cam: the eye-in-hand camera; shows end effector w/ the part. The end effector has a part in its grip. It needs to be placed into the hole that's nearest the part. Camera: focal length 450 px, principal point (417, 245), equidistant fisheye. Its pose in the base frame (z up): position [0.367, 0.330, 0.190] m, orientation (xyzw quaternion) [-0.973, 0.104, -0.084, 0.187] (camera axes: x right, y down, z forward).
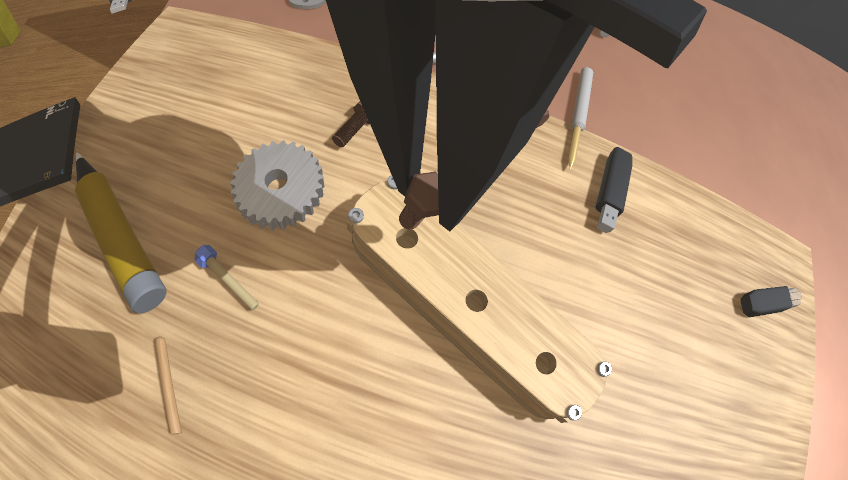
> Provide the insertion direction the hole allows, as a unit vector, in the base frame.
[0.00, 0.00, -1.00]
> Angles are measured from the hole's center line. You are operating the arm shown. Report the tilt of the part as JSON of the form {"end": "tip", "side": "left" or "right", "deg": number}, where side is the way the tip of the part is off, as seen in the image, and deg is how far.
{"end": "tip", "side": "left", "deg": 8}
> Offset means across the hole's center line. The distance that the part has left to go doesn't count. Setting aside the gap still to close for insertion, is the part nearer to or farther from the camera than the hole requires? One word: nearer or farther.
nearer
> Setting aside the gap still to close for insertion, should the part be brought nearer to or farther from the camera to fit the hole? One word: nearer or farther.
farther
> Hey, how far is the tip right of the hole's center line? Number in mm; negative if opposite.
-0.9
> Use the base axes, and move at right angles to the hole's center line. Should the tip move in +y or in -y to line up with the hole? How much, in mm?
1.0 mm +y
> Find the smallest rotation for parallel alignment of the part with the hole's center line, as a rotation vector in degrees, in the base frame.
[-9, -5, 0]
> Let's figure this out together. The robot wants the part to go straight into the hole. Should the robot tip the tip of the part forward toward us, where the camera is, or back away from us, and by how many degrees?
Forward toward us, 6 degrees.
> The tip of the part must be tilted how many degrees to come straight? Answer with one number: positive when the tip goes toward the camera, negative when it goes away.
+6°
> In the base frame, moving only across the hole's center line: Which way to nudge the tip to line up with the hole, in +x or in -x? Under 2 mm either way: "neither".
neither
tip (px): (409, 219)
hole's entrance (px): (407, 238)
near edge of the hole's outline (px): (404, 248)
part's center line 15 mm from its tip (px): (419, 206)
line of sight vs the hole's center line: 24 degrees
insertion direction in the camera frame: [-0.12, 0.38, 0.92]
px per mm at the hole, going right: 2.5
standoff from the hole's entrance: 19.7 mm
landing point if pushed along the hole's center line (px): (403, 240)
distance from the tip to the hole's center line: 1.8 mm
